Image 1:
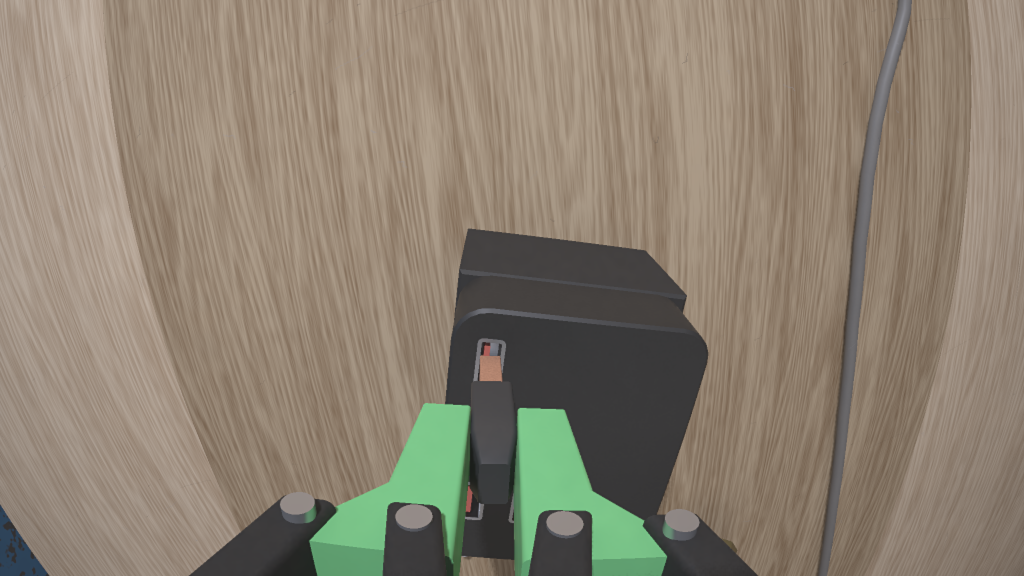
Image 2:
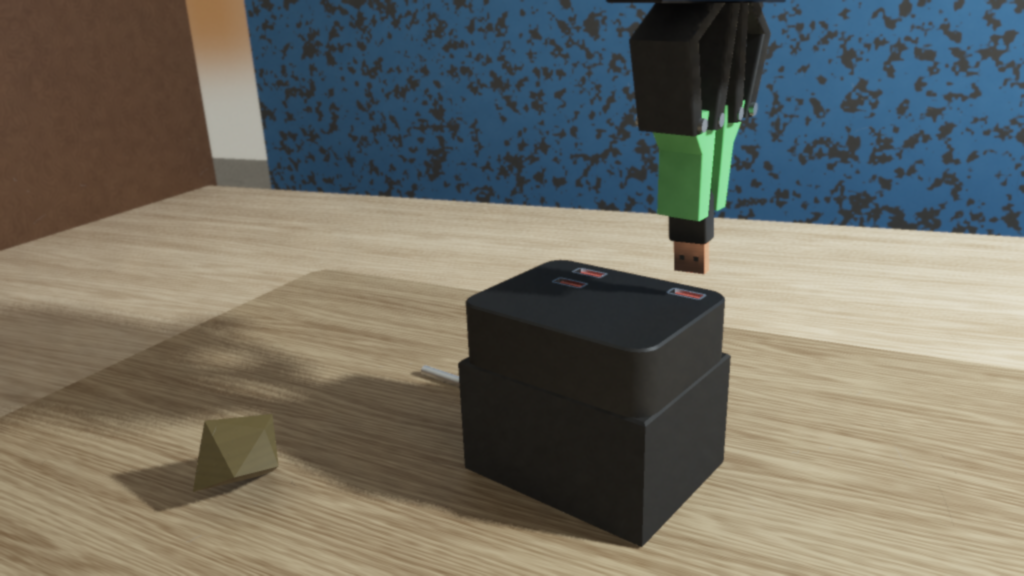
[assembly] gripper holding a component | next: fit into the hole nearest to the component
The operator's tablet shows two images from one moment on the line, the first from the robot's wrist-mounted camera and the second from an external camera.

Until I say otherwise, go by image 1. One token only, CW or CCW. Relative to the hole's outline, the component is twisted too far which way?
CCW

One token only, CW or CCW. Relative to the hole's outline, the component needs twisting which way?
CW
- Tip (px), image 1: [489, 379]
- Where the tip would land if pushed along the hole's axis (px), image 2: [690, 294]
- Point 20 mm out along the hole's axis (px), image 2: [688, 242]
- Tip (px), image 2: [691, 270]
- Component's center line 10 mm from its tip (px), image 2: [691, 245]
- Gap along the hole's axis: 9.4 mm
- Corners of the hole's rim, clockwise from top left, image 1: [481, 341], [502, 343], [496, 389], [476, 387]
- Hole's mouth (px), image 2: [686, 293]

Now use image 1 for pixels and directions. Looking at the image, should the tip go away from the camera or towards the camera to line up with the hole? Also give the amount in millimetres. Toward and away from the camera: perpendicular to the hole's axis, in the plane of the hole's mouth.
1.7 mm away

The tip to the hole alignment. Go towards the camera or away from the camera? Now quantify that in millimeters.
1.7 mm away
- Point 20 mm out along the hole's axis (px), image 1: [488, 411]
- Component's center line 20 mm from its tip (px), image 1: [491, 434]
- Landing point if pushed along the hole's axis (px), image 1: [489, 359]

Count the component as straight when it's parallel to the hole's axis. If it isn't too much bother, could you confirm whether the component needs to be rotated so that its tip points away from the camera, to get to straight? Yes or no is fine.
Yes

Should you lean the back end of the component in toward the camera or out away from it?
toward

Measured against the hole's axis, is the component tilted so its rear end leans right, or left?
Right
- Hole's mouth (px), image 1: [489, 365]
